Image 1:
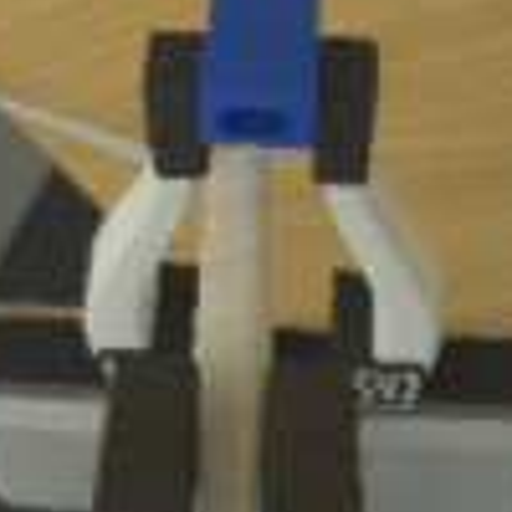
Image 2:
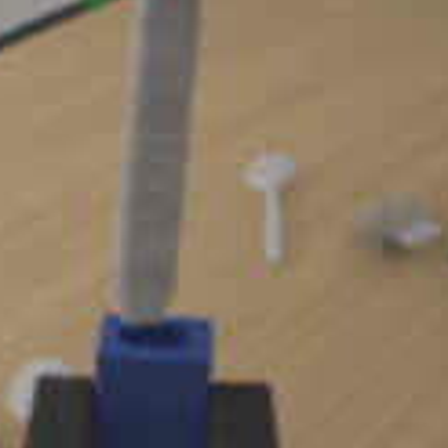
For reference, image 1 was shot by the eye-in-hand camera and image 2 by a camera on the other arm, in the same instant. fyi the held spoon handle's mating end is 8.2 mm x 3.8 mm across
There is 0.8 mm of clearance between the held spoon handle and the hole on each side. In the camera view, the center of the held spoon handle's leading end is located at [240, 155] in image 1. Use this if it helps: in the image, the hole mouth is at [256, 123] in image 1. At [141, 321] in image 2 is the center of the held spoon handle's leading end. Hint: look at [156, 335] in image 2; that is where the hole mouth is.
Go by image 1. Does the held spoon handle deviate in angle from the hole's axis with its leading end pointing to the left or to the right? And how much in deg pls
left, 1°

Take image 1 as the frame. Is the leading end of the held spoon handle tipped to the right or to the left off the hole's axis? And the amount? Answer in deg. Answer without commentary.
left, 1°

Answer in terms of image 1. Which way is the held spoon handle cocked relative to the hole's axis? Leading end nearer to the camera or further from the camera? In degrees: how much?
further, 20°

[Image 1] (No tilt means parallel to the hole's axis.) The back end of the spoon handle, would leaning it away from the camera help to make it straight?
Yes

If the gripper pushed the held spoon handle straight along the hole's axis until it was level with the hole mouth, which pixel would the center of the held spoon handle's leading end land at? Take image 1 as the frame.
[242, 134]

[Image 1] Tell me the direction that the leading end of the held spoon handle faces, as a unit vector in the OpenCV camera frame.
[0.01, -0.62, 0.78]

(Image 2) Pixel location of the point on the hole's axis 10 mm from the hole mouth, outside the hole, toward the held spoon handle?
[158, 267]

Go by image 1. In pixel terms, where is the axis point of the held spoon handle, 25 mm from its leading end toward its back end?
[236, 277]

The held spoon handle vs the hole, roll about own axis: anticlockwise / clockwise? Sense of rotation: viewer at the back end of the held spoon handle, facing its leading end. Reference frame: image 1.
anticlockwise

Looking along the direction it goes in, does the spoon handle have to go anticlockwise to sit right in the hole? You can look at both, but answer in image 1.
No

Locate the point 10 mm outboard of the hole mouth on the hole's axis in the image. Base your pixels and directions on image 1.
[251, 187]

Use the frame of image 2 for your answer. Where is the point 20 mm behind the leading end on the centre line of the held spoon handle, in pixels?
[155, 157]

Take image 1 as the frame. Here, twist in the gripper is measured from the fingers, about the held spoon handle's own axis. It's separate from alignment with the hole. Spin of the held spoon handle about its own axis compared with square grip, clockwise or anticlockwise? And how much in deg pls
anticlockwise, 29°

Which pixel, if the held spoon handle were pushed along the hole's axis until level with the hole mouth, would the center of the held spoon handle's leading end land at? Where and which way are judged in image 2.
[141, 344]

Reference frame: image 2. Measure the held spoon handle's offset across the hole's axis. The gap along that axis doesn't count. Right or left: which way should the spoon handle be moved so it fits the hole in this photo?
right

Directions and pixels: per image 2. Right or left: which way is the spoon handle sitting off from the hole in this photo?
left

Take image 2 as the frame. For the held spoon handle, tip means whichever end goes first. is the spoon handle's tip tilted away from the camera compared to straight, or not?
no
